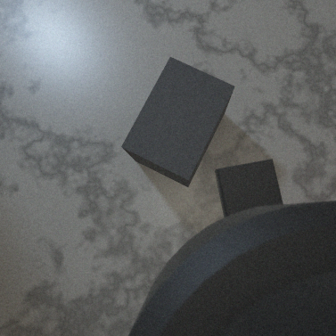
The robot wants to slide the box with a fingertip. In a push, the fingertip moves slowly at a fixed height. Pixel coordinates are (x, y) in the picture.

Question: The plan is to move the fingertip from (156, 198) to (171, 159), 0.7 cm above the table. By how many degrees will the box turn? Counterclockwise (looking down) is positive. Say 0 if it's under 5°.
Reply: 0
